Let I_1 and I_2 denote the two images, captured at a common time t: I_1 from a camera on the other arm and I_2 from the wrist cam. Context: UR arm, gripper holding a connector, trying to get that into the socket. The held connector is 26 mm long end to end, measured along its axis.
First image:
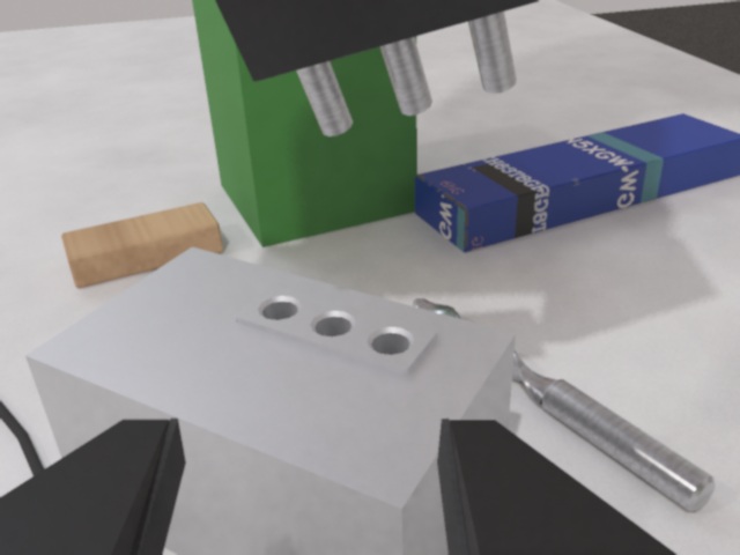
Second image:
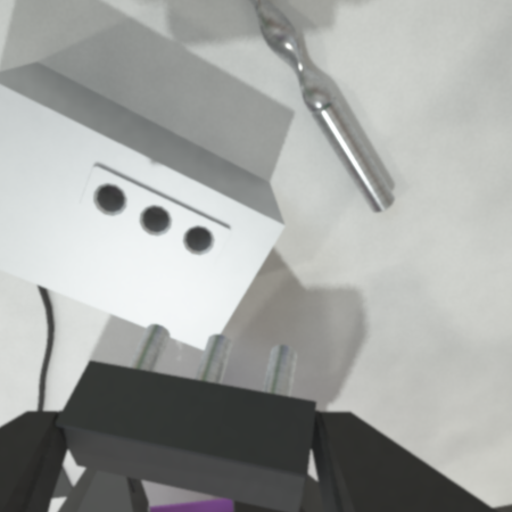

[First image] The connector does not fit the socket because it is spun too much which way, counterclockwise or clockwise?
counterclockwise
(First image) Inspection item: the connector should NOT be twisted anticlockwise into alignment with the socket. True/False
True
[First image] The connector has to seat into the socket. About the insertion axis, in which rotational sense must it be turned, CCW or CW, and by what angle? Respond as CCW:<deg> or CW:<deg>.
CW:26
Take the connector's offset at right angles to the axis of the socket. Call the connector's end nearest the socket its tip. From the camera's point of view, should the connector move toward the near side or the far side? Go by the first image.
Toward the far side.
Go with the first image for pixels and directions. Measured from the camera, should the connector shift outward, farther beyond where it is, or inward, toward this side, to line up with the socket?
Outward
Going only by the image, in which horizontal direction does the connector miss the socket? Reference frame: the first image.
Rightward
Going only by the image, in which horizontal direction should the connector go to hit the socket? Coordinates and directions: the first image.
Leftward
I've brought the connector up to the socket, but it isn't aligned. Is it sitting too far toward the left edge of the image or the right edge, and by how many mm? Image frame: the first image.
The right edge, 15 mm
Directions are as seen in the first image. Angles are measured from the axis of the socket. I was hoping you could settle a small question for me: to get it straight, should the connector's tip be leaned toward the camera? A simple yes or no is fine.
Yes
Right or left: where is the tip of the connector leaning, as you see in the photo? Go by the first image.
right
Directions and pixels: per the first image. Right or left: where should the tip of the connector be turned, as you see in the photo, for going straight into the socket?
left
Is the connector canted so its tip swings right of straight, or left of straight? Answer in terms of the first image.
Right
